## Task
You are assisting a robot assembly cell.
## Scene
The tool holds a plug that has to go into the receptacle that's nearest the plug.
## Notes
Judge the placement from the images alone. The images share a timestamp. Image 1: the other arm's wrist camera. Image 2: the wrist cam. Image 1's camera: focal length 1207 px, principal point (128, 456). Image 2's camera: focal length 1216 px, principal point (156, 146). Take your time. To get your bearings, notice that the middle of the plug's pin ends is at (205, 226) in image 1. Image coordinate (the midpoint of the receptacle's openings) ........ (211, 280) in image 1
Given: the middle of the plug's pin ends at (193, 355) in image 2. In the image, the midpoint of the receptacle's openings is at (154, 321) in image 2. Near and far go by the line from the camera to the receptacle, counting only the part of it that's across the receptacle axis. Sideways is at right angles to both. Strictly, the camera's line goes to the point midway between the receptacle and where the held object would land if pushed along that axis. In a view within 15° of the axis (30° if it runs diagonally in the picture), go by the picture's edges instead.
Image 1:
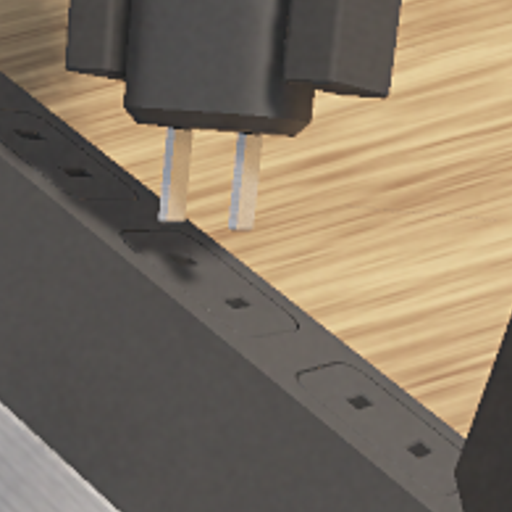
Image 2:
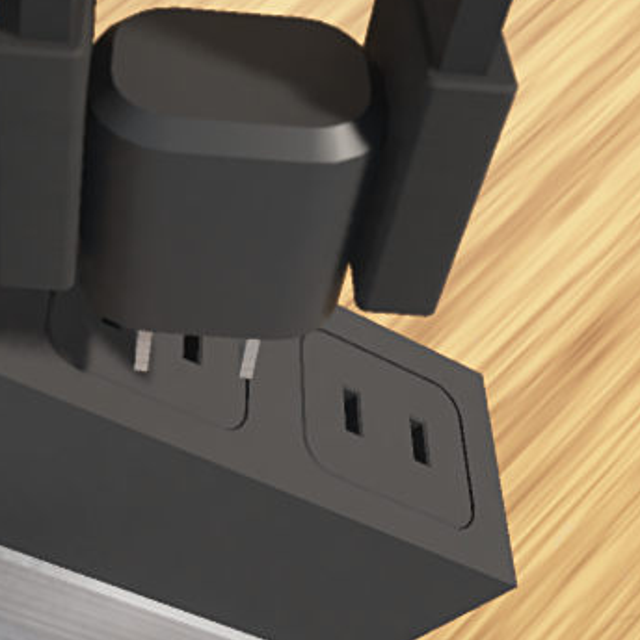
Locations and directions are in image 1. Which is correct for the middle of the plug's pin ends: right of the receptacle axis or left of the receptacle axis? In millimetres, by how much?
5.5 mm left
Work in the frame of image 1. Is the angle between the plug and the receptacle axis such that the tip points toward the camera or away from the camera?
Toward
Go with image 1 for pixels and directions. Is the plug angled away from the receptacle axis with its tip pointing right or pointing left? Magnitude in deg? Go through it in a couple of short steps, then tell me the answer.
Tip at (205, 226)
30 mm back along its center line: (224, 33)
If it were straight, that would be at (302, 59)
The difference has a component of 83.0 px left
At about 6.46 px/mm, that's 83.0 / 6.46 = 12.8 mm
Its rear end leans asin(12.8 / 30) = 25° that way, so its tip points right
So: 25° right
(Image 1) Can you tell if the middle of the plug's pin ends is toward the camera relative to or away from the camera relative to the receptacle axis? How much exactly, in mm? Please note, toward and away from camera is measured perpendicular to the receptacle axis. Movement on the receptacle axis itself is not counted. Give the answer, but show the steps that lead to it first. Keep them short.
Image 1: tip at (205, 226), receptacle at (211, 280)
Image 2: tip at (193, 355), receptacle at (154, 321)
Let g be the gap along the axis, d the offset away from image 1's camera, and s the offset to the right in image 1
s ≈ -5.5 mm
In image 1 it looks 7.0 mm out along the axis: 0.95 g + 0.31 d = 7.0
In image 2 it looks 6.3 mm across the axis (down is positive): -0.82 d + 0.57 s = 6.3
Solving: g = 11.1 mm, d = -11.5 mm
So: 11.5 mm toward
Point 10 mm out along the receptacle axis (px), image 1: (239, 232)
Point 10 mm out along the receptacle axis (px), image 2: (195, 282)
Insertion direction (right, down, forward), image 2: [-0.54, 0.59, 0.60]
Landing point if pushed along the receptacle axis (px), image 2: (144, 397)
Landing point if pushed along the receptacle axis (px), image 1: (172, 282)
